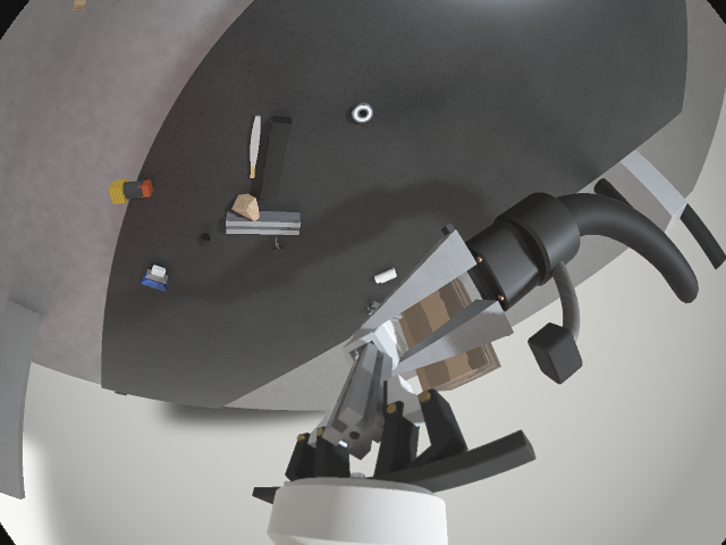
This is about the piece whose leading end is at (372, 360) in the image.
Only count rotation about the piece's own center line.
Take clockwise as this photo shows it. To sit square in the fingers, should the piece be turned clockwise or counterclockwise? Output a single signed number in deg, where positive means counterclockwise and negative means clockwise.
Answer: -21.8
